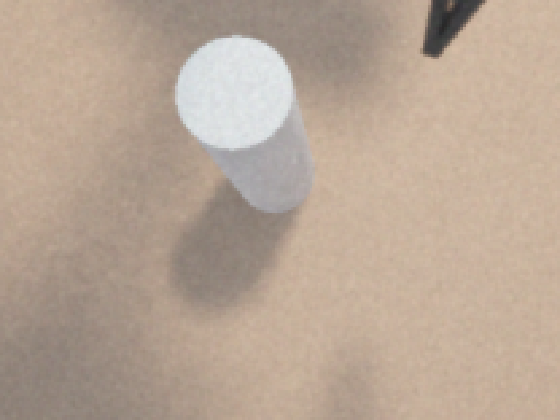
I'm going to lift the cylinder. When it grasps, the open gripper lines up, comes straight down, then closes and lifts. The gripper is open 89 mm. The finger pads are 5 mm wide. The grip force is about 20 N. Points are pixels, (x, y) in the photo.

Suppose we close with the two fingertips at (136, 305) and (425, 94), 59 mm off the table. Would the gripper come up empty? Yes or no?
Yes
